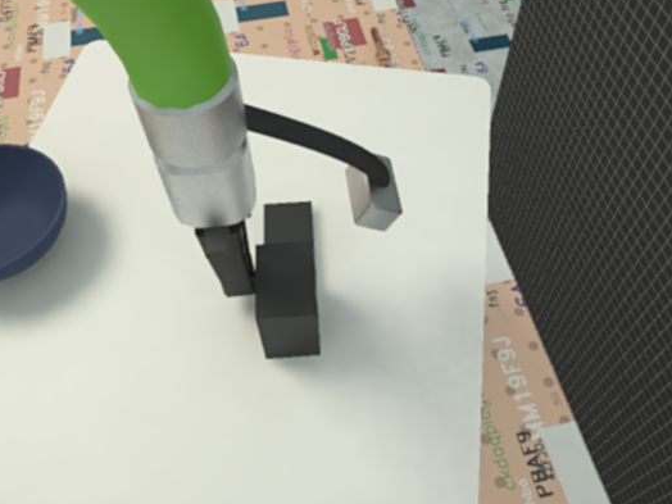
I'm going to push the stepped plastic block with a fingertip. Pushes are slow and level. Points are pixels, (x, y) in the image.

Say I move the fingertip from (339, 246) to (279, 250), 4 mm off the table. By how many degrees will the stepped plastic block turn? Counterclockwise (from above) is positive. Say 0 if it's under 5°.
32
